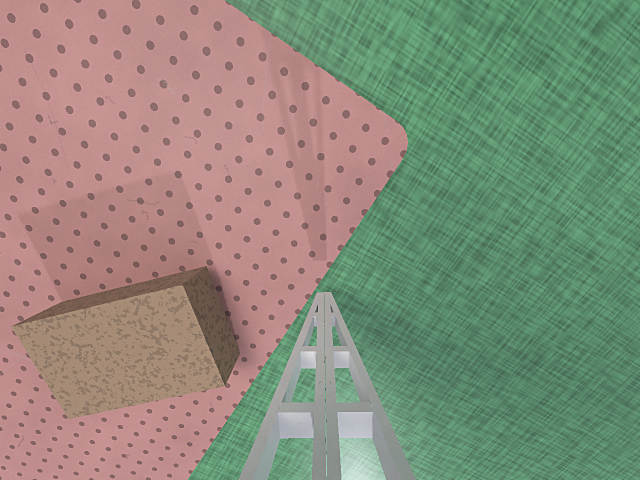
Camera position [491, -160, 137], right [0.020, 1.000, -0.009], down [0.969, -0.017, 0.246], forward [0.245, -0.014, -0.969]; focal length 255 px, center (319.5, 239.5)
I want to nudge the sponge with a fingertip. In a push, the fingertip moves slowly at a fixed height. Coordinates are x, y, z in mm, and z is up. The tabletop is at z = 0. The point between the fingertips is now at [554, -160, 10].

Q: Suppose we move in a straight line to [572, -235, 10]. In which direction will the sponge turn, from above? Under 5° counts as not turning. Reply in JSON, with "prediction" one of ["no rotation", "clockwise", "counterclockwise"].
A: {"prediction": "no rotation"}
